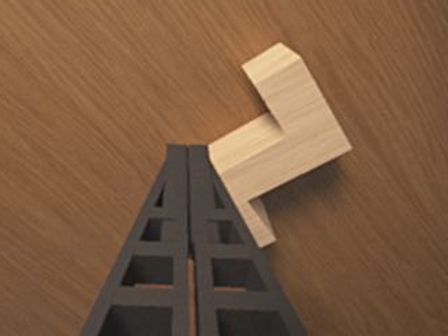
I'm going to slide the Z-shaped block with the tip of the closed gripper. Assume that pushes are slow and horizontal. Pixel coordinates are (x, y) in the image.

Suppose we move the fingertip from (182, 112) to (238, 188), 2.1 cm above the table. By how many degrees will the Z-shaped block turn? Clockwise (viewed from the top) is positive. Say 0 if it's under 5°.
-29
